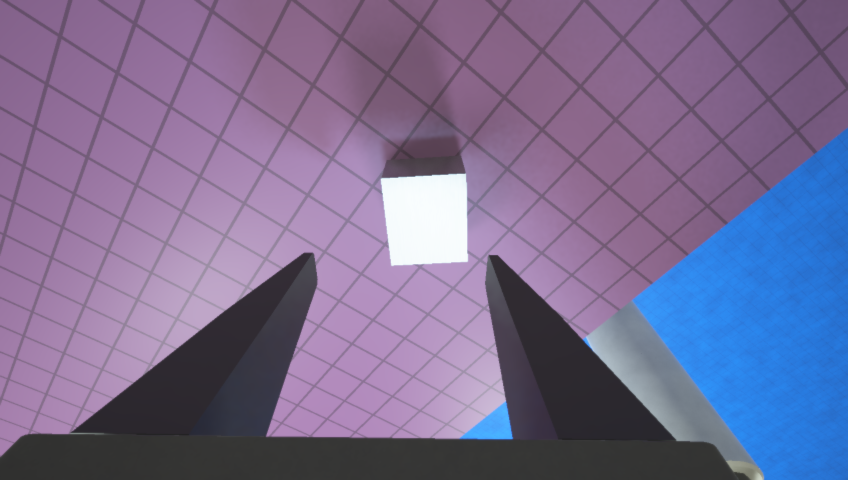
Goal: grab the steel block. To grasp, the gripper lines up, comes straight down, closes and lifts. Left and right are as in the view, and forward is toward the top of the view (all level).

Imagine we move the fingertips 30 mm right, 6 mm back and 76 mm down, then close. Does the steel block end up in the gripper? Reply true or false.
false

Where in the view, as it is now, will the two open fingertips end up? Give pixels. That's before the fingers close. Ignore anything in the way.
[393, 212] and [516, 213]

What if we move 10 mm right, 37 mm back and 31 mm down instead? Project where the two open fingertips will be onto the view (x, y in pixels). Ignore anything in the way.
[354, 292] and [491, 294]

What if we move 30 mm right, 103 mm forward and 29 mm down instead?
[376, 10] and [572, 12]

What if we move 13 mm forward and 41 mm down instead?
[331, 205] and [477, 207]

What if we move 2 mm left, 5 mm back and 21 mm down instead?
[323, 253] and [476, 255]
